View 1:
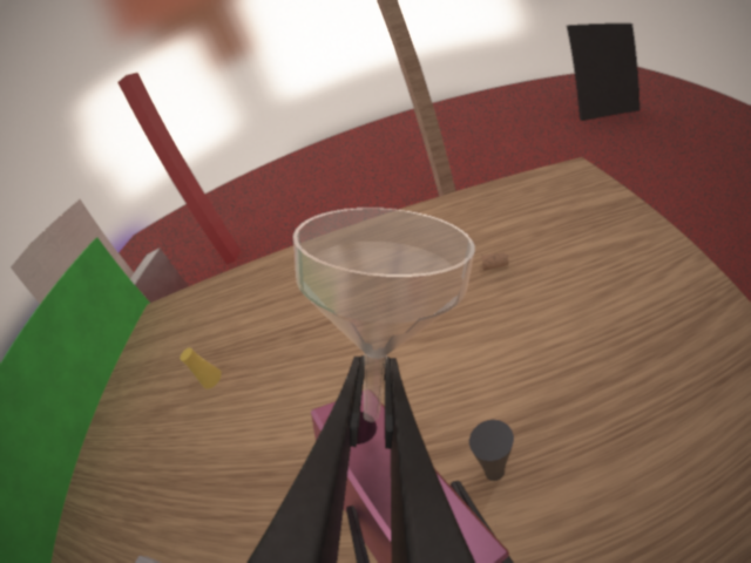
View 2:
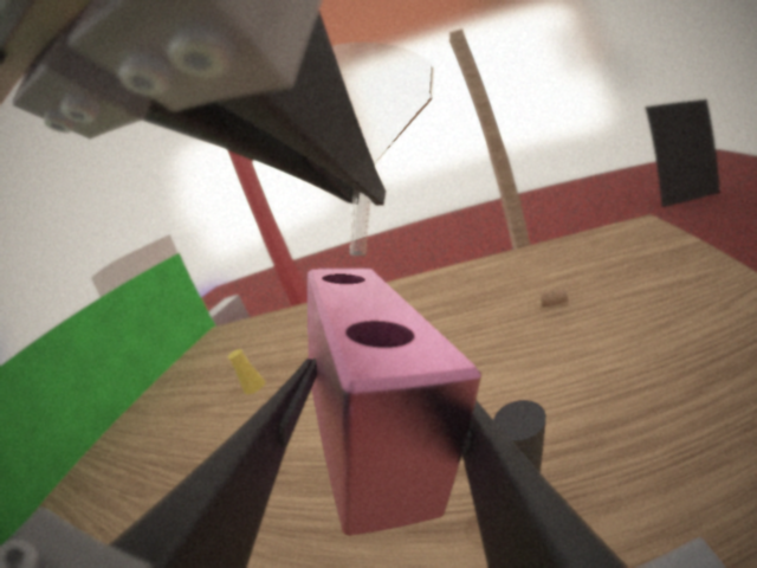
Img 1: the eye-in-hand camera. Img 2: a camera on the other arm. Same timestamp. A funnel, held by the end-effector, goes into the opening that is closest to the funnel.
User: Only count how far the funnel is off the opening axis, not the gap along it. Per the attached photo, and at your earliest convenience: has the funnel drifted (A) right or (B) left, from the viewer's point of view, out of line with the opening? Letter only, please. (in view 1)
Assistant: A
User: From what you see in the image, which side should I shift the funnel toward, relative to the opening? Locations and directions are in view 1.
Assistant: The left
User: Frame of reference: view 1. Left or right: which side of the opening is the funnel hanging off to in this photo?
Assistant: right
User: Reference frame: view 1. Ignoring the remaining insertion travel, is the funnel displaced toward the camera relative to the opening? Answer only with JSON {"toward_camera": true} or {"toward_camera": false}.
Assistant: {"toward_camera": true}
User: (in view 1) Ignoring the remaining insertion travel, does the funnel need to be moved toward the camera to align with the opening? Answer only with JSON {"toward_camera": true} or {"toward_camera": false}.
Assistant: {"toward_camera": false}
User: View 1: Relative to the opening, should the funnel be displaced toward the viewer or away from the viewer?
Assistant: Away from the viewer
